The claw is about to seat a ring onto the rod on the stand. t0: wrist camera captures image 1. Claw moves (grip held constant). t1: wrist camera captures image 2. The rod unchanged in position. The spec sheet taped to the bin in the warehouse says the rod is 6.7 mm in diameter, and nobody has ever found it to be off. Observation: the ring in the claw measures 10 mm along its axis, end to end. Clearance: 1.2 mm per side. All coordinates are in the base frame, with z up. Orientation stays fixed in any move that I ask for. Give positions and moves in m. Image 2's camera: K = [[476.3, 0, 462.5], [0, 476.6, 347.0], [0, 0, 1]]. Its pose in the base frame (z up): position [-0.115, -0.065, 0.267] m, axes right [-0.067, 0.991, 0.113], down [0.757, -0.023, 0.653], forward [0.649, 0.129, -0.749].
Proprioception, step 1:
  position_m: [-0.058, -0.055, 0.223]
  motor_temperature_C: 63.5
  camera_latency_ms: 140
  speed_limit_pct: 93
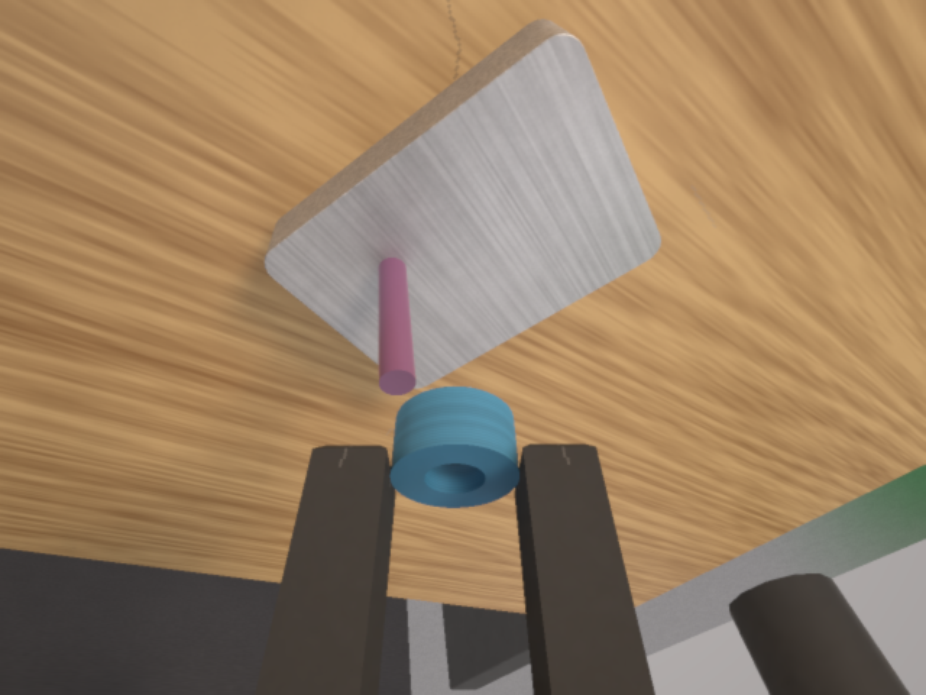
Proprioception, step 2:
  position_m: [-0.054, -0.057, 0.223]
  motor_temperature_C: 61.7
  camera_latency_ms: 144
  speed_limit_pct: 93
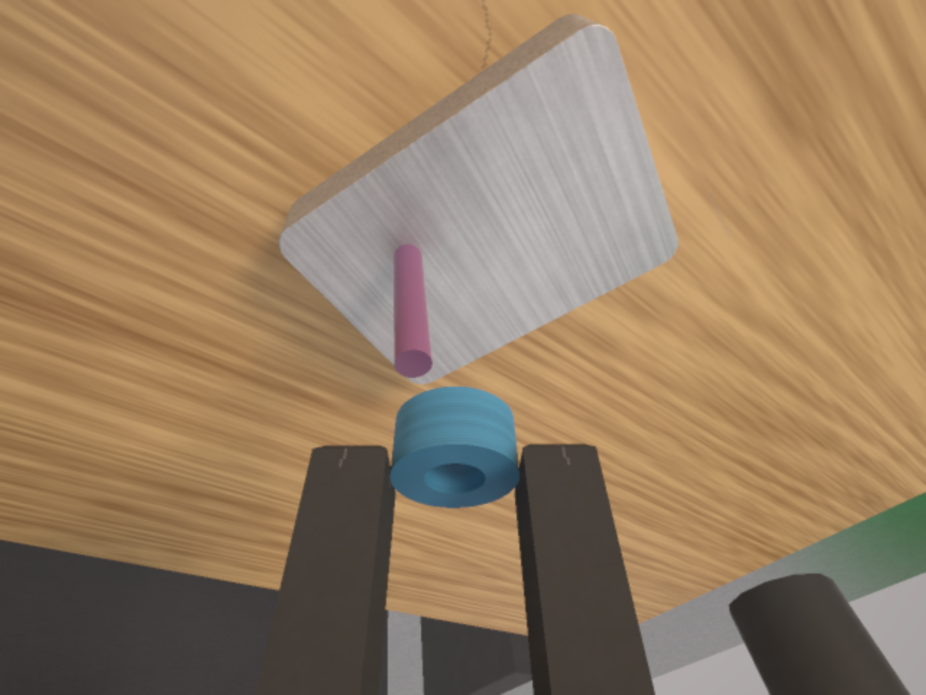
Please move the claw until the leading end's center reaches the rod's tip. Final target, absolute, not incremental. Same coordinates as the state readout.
[-0.056, -0.063, 0.211]
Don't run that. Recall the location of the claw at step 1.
[-0.058, -0.055, 0.223]
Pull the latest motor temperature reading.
61.7 C
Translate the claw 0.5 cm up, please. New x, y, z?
[-0.054, -0.057, 0.228]
